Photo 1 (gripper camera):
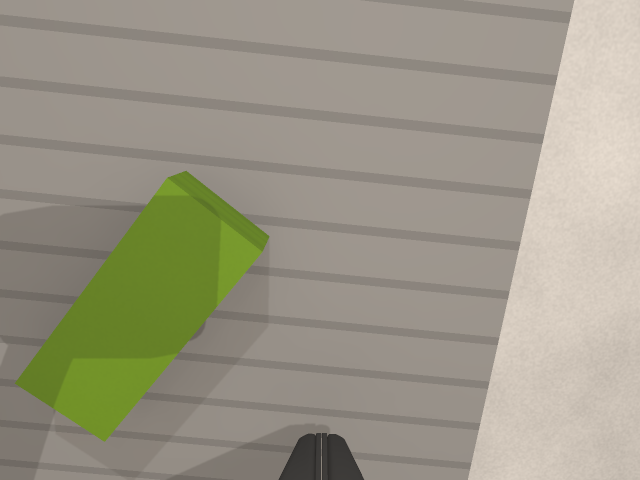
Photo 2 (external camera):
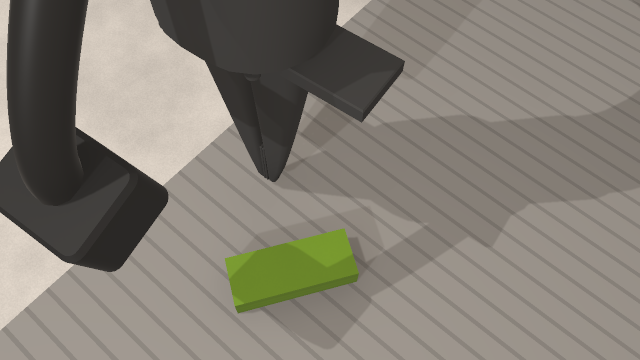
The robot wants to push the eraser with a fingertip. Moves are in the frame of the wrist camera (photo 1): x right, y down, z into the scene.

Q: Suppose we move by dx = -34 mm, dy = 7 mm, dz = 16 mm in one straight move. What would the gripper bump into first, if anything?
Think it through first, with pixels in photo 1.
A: Path of the gripper's tip: [321, 440] to [192, 438]
Height above the table: 6 mm to -7 mm
After 19 mm, a finger hits the table at [256, 447].
Answer: The table
